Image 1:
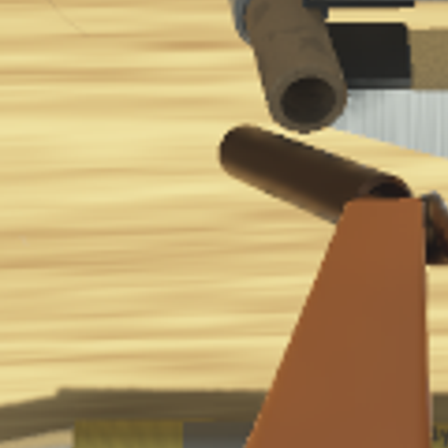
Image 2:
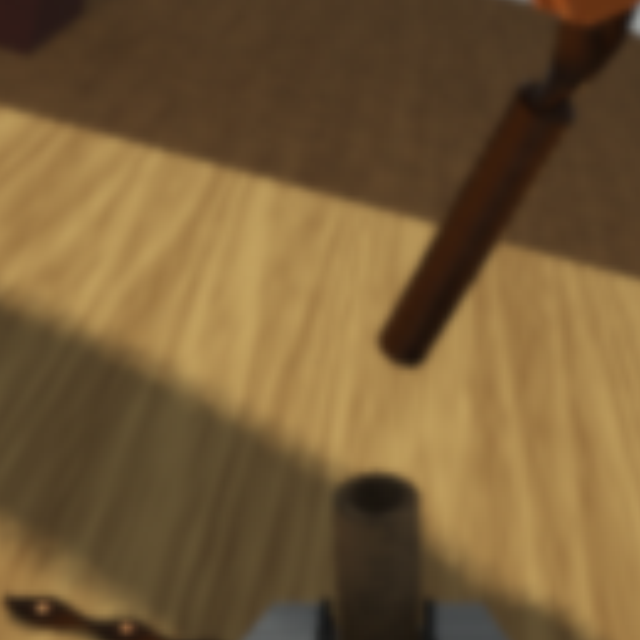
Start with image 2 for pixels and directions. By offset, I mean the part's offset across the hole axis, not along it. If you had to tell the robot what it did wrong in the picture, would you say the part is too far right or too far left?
I'd say it's too far right.
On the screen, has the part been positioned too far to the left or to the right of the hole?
It has been positioned too far to the right.
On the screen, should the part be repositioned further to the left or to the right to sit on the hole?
It should be repositioned further to the left.
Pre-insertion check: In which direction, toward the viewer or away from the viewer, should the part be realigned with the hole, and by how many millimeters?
Toward the viewer, 9 mm
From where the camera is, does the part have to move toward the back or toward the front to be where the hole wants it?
front
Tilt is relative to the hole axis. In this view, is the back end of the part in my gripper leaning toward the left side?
No
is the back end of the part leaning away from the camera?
no
